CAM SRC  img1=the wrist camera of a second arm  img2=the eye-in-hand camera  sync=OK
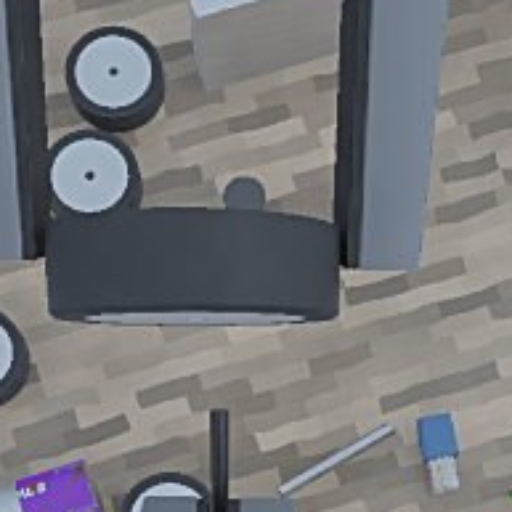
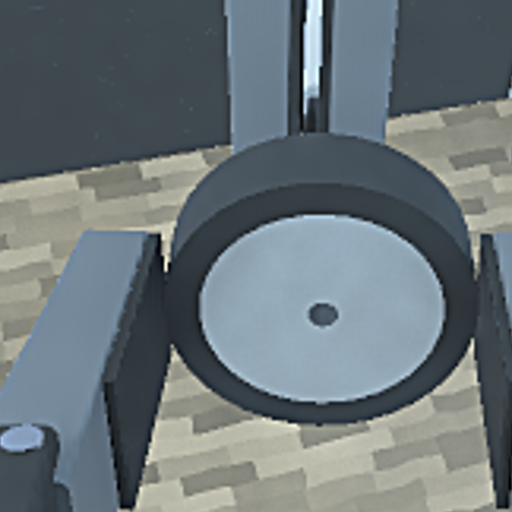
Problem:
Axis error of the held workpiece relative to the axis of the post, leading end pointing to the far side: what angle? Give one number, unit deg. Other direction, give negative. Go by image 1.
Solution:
-9
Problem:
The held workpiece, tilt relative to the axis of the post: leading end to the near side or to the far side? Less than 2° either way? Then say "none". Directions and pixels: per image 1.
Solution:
near side
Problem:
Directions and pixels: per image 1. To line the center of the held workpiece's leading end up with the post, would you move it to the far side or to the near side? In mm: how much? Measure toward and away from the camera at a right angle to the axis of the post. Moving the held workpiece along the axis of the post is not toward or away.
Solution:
far side, 3 mm
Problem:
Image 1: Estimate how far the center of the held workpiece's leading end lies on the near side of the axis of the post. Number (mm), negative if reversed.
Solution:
3
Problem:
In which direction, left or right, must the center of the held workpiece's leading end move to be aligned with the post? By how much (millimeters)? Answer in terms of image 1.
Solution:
right, 4 mm
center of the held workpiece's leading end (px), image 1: [196, 319]
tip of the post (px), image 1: [219, 410]
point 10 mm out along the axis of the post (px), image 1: [219, 351]
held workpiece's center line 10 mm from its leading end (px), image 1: [194, 255]
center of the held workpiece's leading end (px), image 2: [323, 259]
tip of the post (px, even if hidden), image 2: [303, 231]
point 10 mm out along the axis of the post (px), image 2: [301, 259]
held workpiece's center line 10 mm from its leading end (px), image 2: [323, 299]
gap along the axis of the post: 16 mm
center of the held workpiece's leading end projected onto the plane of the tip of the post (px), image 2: [325, 216]
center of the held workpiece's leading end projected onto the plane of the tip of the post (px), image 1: [197, 413]
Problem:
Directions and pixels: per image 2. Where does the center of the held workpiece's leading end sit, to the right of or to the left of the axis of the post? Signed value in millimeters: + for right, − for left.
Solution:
4
